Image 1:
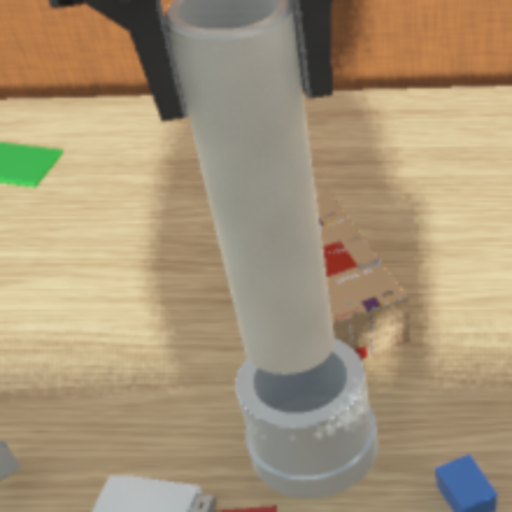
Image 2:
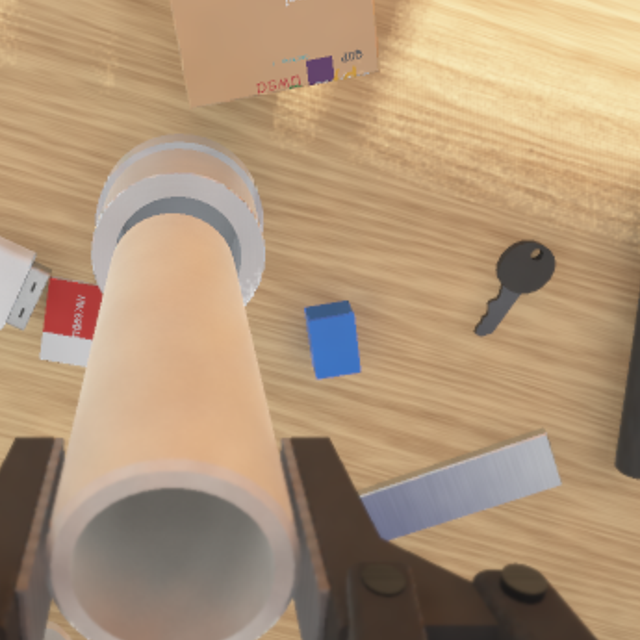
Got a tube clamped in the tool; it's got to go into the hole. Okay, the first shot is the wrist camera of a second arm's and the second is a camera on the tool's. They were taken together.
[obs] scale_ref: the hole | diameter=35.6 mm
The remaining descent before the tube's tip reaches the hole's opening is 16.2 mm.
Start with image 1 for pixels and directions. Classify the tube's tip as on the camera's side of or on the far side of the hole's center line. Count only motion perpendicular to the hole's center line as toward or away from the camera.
far side
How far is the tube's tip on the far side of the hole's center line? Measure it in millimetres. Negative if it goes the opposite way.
1.7
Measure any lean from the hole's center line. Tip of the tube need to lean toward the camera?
No
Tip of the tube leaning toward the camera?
Yes
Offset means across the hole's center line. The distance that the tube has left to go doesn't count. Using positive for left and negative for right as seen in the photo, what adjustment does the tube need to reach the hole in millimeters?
-1.2 mm
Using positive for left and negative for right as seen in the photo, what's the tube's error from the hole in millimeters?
+1.2 mm
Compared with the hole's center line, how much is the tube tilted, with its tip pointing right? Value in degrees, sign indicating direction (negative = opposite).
-1.2
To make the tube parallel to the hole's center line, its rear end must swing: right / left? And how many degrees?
1.2° left
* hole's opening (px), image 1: [300, 377]
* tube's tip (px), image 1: [289, 343]
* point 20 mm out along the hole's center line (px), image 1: [291, 337]
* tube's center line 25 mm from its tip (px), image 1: [278, 285]
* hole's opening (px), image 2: [177, 258]
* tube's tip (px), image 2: [172, 273]
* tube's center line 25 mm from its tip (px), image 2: [172, 310]
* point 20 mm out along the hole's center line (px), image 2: [176, 285]
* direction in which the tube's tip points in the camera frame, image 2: [0.00, -0.37, 0.93]
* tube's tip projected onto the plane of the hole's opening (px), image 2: [173, 252]
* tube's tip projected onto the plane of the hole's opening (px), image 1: [296, 375]
